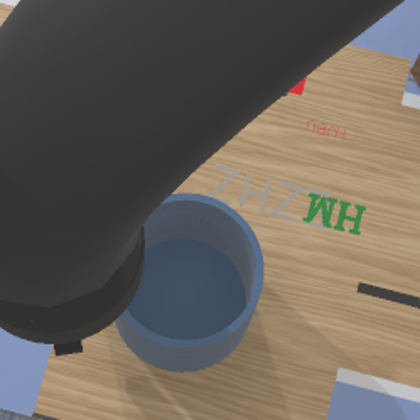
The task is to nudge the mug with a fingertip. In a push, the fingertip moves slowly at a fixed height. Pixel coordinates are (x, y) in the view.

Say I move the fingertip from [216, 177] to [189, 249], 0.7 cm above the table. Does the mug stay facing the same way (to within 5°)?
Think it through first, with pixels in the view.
In the view, it goes mostly down.
The center of mass is at [174, 280]. Projected to the push's height, it's at [173, 292].
The push's line passes through the center of mass.
Pushing down, through the center of mass, slides it with almost no turn.
Answer: Yes
